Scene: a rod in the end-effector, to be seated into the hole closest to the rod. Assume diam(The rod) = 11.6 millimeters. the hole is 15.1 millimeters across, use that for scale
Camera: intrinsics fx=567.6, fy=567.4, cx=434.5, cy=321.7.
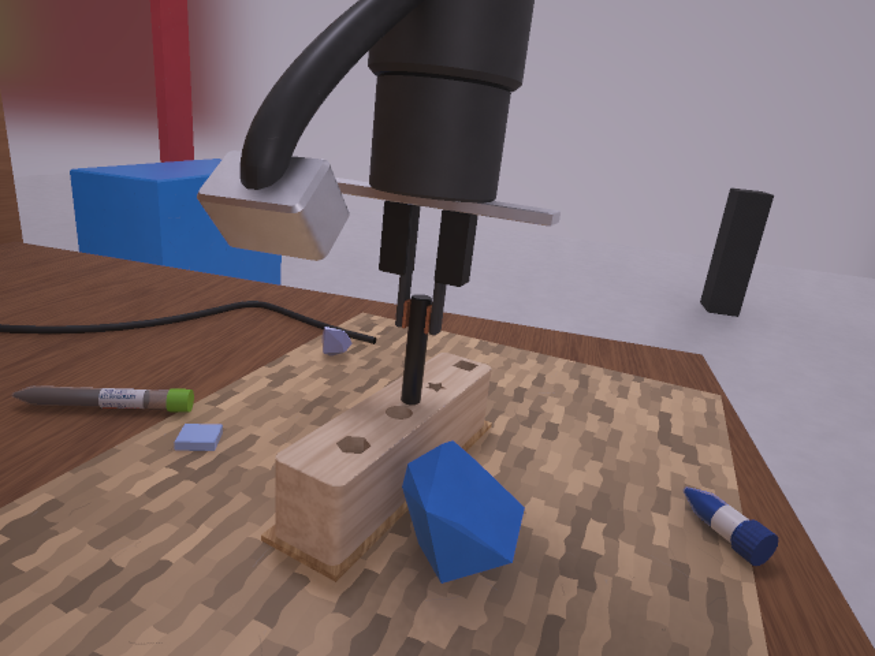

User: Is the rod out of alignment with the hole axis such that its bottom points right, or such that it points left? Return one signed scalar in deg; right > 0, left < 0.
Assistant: -1
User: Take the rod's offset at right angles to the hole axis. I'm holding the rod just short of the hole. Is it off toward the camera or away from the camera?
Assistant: It's off away from the camera.
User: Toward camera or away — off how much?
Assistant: 11.7 mm away from the camera.
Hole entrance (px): (399, 412)
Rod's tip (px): (410, 401)
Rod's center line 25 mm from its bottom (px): (414, 360)
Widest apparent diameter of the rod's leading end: 18 px
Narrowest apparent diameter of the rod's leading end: 8 px
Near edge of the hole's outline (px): (398, 419)
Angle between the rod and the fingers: 0 deg
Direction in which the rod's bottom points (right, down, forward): [-0.11, 0.95, 0.30]
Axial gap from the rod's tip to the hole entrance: 1.4 mm
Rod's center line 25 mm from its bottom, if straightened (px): (414, 361)
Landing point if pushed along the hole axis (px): (410, 403)
